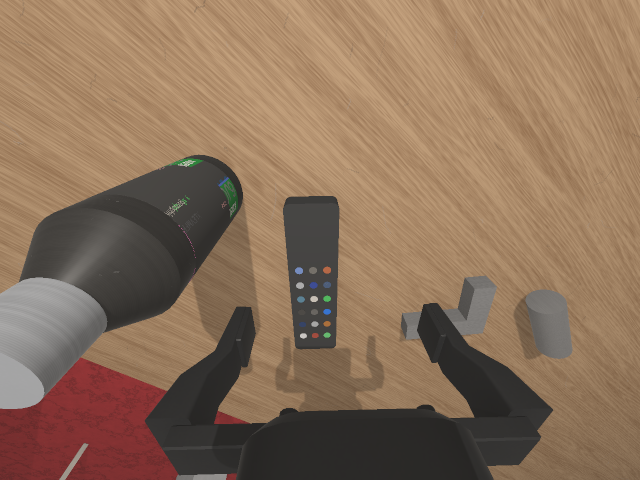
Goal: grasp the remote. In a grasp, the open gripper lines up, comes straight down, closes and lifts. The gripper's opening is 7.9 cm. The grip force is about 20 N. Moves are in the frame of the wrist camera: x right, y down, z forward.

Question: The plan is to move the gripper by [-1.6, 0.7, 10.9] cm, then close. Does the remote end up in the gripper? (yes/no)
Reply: yes

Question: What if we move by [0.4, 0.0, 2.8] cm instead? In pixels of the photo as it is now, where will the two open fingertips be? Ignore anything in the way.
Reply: [274, 304] and [407, 302]

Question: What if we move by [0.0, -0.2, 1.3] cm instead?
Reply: [260, 308] and [410, 305]

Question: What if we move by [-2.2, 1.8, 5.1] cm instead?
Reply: [241, 322] and [357, 320]

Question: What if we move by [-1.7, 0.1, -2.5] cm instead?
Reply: [191, 344] and [401, 340]
